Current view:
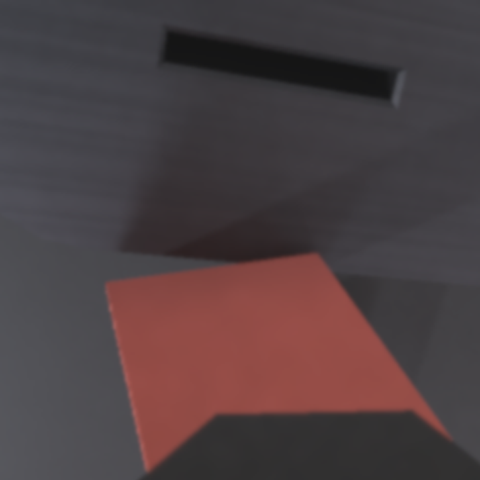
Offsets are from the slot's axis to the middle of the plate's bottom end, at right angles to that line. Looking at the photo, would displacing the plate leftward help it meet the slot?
No
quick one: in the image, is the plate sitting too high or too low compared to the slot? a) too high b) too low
b
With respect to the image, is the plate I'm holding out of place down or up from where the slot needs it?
down
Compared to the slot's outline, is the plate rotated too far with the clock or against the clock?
against
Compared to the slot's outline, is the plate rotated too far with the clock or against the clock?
against
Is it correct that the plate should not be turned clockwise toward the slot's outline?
No
